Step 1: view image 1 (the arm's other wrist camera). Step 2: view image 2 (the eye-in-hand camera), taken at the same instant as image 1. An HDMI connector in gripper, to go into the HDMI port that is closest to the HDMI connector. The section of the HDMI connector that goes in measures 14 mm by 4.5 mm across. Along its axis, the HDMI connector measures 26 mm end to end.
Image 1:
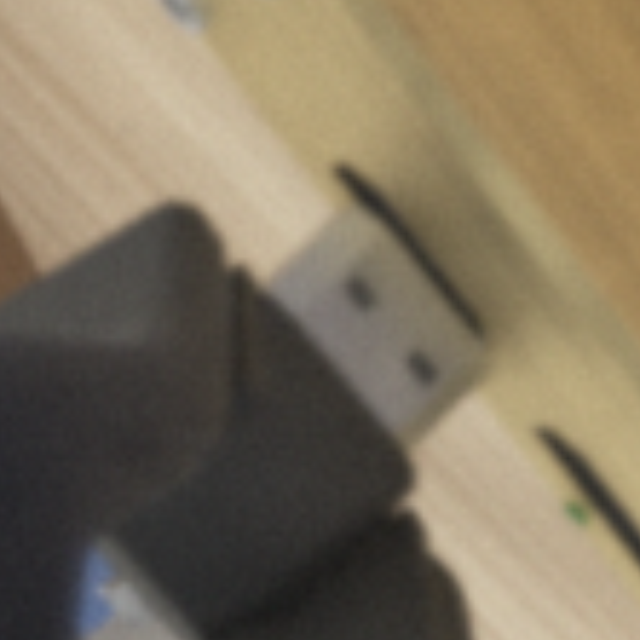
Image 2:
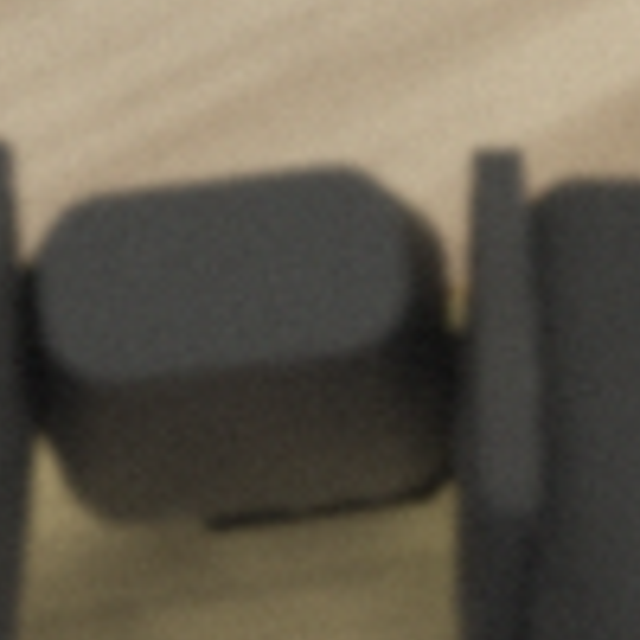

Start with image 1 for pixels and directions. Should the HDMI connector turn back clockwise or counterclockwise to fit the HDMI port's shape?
counterclockwise
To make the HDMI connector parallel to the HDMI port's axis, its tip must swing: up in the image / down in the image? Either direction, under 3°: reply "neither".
neither
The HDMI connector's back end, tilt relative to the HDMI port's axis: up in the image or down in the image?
Down
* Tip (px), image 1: (424, 287)
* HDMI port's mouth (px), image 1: (412, 254)
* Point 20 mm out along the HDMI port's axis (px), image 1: (179, 460)
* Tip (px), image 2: (269, 465)
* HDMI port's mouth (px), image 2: (316, 464)
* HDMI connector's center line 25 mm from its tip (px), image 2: (224, 281)
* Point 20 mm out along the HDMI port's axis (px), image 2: (307, 321)
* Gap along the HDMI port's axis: 0.7 mm
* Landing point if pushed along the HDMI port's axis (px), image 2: (270, 469)
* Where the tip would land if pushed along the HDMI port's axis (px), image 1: (432, 280)
